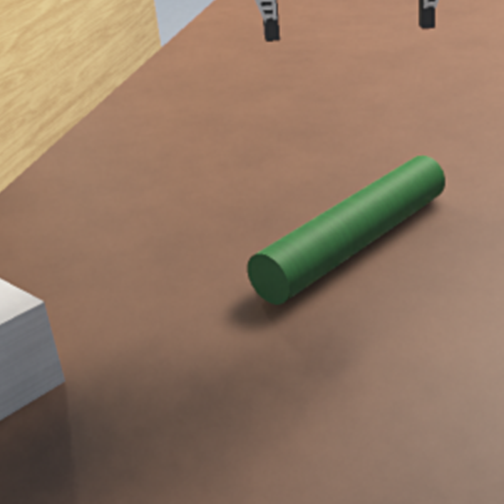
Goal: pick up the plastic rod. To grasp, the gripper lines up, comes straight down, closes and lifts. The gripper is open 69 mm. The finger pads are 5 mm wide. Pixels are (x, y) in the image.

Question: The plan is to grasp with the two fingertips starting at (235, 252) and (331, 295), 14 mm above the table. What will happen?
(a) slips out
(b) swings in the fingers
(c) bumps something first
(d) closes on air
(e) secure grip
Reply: e
